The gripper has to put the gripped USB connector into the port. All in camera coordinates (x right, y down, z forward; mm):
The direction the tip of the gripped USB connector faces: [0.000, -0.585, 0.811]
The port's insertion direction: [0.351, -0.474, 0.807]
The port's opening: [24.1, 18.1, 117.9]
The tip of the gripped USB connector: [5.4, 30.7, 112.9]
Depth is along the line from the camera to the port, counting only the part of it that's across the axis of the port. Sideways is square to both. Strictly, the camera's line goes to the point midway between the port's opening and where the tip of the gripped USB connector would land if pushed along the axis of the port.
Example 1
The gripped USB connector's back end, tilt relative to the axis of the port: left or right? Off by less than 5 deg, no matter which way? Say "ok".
right
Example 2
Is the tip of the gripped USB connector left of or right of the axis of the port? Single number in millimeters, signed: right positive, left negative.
-12
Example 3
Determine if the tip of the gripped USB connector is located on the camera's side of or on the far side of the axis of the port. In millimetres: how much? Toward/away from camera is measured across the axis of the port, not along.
far side, 11 mm
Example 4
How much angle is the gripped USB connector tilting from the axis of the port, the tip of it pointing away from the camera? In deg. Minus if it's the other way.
-1.2
